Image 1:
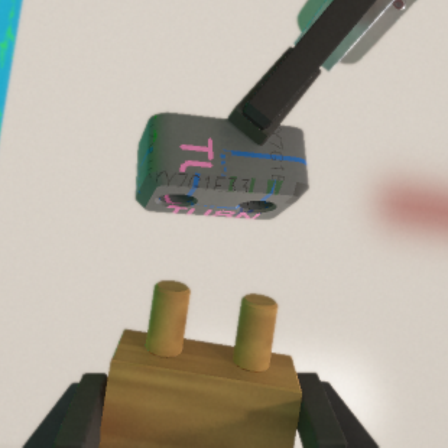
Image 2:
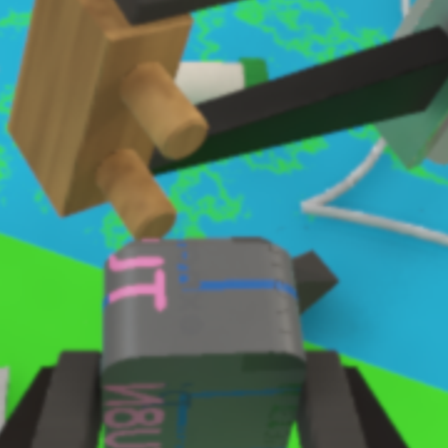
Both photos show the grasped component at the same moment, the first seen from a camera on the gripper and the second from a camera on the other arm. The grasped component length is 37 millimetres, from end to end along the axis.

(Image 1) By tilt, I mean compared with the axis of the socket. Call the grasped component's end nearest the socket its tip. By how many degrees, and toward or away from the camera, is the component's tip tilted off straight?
28 degrees, toward the camera.
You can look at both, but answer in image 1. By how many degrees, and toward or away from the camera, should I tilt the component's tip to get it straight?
28 degrees, away from the camera.
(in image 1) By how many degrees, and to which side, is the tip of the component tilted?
9° to the right
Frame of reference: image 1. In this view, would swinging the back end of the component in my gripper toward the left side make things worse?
Yes
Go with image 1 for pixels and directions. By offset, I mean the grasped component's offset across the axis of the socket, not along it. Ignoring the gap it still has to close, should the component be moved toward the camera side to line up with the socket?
Yes
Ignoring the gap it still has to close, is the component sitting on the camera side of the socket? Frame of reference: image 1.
No
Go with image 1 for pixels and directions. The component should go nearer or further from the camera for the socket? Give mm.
Nearer, 2 mm.
